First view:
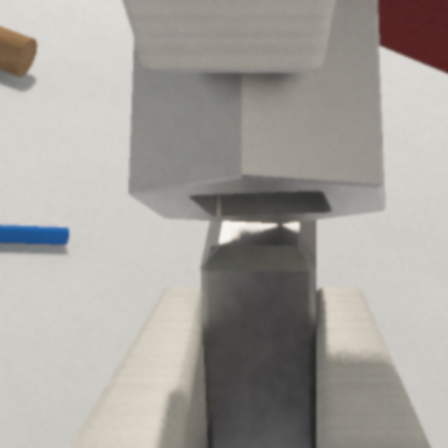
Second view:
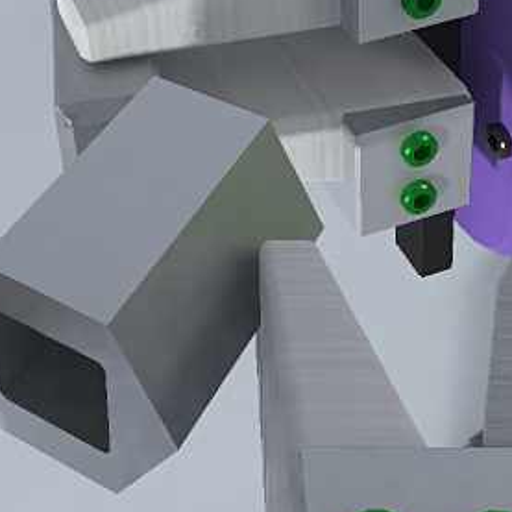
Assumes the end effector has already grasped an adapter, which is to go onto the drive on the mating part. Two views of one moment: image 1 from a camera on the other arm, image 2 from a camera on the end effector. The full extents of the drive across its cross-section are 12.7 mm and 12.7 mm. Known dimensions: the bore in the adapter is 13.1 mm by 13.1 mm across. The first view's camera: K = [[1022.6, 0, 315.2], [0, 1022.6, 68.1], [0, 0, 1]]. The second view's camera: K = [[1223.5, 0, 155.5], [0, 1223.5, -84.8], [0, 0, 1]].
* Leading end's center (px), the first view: (263, 204)
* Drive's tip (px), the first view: (260, 226)
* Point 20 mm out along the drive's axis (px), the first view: (257, 59)
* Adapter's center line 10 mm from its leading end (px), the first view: (263, 108)
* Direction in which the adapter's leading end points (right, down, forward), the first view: [0.02, 0.95, -0.30]
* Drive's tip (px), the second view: (113, 151)
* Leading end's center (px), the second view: (210, 178)
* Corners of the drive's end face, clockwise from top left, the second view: (64, 121), (154, 110), (161, 180), (74, 191)
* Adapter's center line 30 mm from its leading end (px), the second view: (55, 374)
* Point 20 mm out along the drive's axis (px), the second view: (124, 274)
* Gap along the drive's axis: 8.2 mm
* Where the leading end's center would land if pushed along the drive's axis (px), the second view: (202, 133)
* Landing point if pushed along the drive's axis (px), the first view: (265, 275)

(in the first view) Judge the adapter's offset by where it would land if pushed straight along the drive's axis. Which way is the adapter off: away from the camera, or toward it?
toward

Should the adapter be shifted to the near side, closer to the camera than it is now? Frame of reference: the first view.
No

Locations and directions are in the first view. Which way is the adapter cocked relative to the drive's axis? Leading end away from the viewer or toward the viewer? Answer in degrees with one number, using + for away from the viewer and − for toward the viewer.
-36

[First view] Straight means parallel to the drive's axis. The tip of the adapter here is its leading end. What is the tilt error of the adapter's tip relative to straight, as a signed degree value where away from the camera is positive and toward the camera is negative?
-36°

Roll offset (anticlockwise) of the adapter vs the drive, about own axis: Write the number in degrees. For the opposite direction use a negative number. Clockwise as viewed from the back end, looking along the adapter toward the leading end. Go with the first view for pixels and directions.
-5
